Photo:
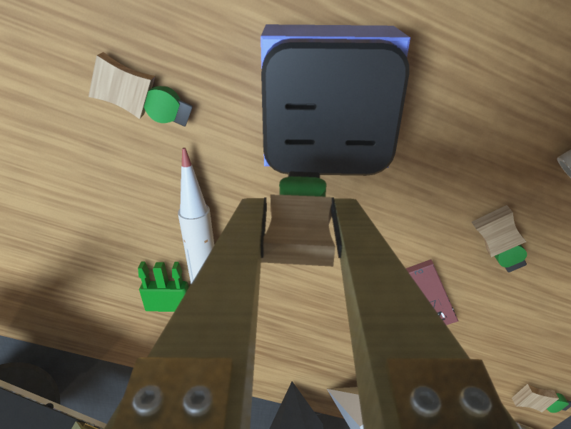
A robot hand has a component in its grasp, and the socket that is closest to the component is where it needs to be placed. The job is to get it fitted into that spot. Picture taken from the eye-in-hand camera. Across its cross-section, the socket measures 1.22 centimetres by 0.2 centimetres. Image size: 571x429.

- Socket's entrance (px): (299, 142)
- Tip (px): (304, 173)
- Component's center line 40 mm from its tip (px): (298, 241)
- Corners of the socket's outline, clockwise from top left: (285, 139), (314, 140), (314, 144), (285, 144)
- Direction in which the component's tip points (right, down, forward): [0.08, -0.58, 0.81]
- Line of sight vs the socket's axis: 23°
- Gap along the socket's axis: 20 mm
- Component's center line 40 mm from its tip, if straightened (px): (306, 237)
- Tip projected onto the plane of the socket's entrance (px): (303, 151)

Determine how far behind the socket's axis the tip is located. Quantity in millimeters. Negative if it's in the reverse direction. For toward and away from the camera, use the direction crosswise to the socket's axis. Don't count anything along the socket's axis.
4

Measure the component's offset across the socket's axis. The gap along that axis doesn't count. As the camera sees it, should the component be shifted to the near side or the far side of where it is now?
the near side

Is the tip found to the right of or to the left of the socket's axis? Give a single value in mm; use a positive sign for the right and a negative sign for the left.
1

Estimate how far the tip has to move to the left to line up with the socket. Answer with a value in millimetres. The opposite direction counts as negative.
1

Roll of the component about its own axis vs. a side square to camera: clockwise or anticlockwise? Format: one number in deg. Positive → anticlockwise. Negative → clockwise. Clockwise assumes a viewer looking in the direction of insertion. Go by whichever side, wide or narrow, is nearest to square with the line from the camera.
3

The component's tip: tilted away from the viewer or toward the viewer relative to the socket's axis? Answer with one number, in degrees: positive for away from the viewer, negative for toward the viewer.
-2

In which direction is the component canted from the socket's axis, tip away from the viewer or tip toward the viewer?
Toward

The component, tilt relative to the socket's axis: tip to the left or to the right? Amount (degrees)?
Right, 4°

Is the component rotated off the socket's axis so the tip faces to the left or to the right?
Right
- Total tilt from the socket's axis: 4°
